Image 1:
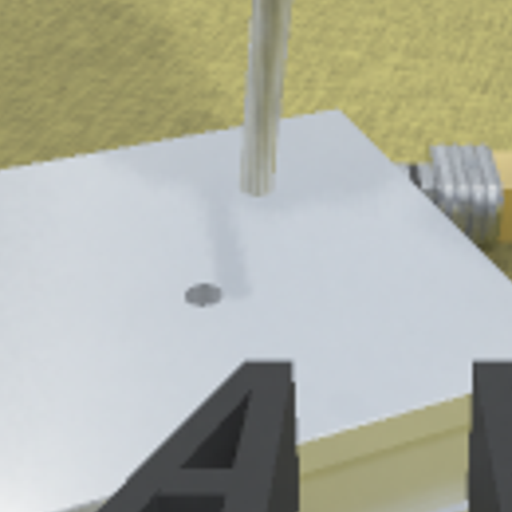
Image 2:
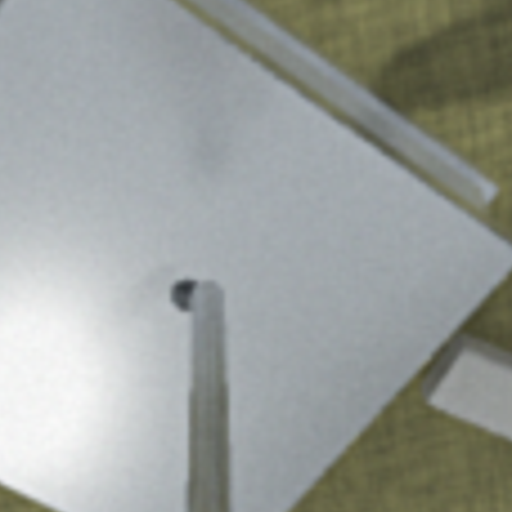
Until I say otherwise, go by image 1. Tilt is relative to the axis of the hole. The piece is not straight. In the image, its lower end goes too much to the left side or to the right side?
left

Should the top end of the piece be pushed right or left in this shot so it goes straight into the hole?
Left.

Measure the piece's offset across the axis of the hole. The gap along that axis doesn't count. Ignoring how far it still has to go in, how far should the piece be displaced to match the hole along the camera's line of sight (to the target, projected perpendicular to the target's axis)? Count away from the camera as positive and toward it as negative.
+13 mm

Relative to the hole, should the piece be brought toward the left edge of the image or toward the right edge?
It should be brought toward the left edge.

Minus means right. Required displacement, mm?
10 mm

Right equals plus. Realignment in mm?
-10 mm

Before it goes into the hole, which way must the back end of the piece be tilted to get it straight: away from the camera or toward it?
The back end must be tilted 5° away from the camera.
